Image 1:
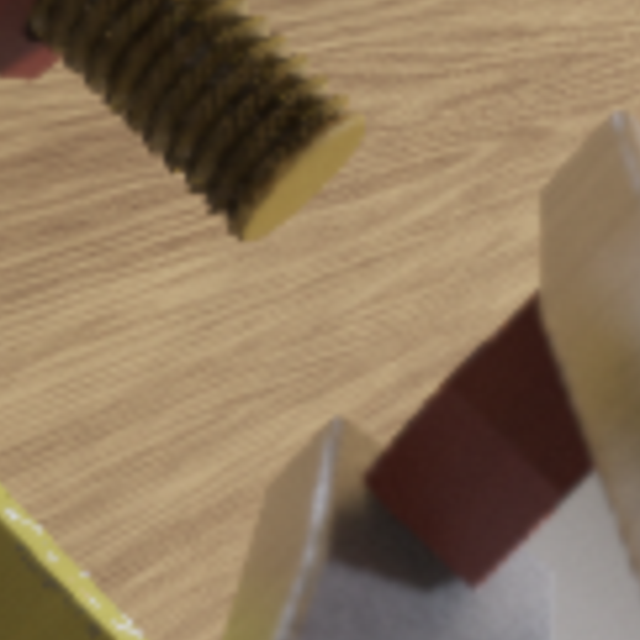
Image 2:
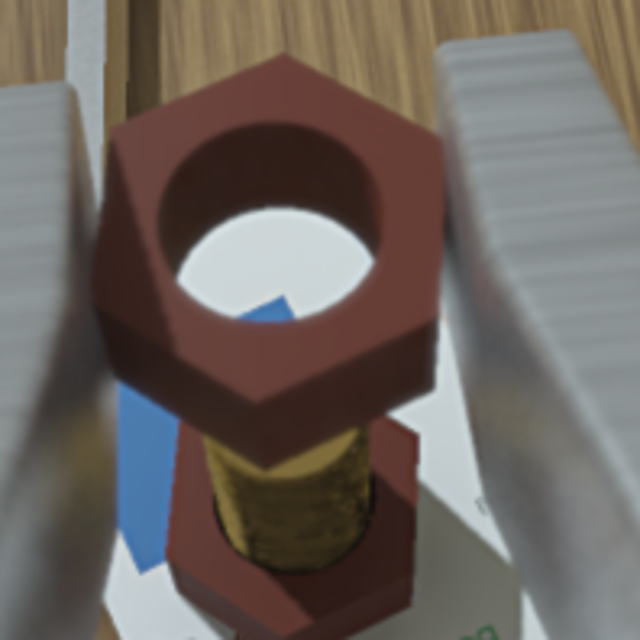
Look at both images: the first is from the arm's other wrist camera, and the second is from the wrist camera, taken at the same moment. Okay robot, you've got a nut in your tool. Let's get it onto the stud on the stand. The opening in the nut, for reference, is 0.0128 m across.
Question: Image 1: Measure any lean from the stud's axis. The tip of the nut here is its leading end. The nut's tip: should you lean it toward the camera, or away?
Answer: away

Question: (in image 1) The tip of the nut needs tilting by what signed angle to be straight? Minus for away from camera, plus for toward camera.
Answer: -2°
